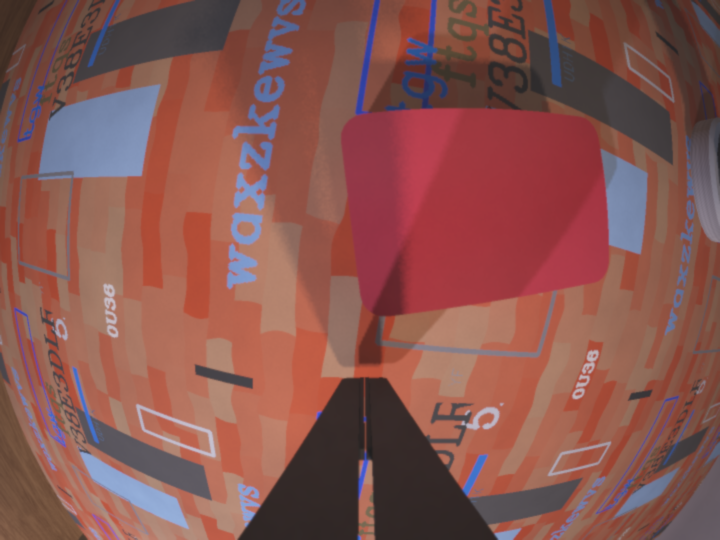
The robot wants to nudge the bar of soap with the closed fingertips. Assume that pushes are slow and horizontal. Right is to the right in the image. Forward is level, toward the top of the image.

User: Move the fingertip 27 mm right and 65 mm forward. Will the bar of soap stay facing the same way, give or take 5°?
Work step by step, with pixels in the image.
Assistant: The push goes from [364, 382] to [439, 215].
In the image, it goes mostly up.
The center of mass is at [486, 204]. Projected to the push's height, it's at [477, 205].
The push's line passes left of the center of mass.
Pushing up, left of the center of mass, turns it clockwise.
Answer: No
